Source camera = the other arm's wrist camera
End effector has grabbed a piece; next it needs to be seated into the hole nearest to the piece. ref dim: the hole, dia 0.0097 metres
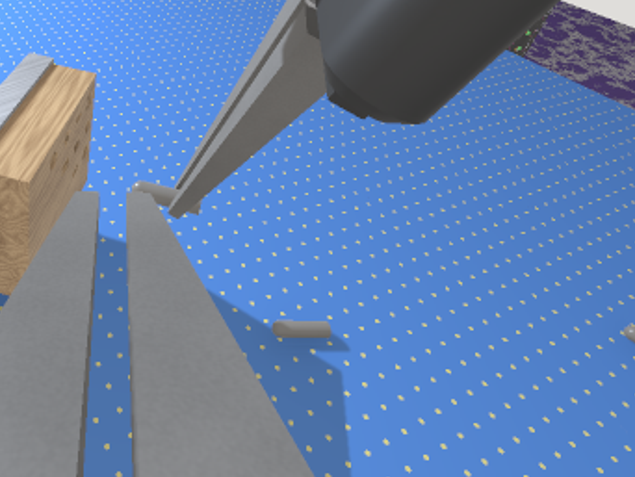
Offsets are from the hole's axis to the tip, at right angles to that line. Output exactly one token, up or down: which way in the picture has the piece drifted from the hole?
down
